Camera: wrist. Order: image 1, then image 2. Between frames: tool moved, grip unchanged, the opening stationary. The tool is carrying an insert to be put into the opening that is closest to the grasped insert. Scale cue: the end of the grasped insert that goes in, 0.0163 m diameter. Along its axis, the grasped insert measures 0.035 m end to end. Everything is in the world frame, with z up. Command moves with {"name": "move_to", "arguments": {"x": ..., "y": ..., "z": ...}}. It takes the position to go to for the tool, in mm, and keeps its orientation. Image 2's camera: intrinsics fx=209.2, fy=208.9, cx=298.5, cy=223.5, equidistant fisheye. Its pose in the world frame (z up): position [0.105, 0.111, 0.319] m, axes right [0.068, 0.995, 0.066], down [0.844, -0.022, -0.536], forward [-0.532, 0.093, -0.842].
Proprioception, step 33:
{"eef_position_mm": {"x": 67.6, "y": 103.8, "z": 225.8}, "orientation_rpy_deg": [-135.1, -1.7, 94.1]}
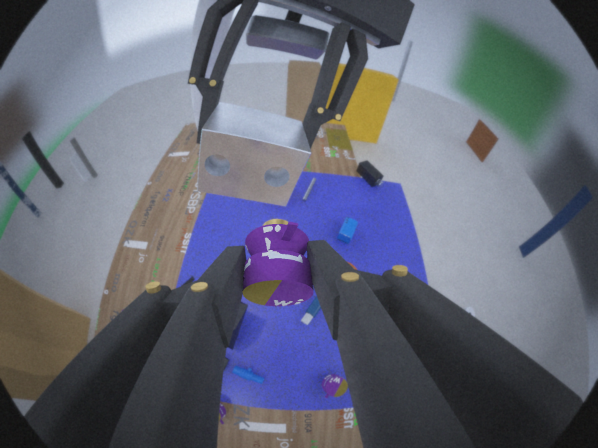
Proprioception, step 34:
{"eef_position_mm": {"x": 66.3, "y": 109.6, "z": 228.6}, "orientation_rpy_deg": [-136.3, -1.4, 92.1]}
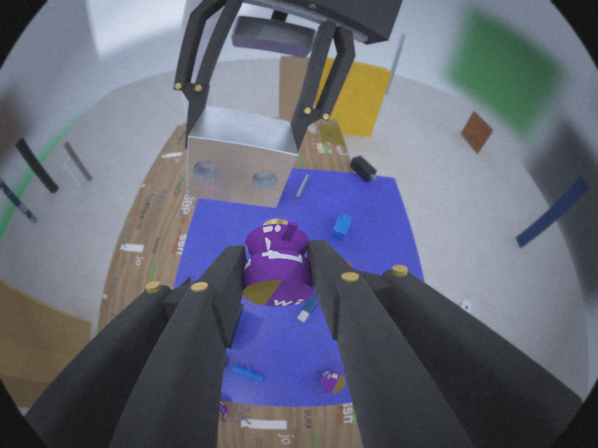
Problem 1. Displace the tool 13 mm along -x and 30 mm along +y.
{"name": "move_to", "arguments": {"x": 53.3, "y": 139.6, "z": 228.6}}
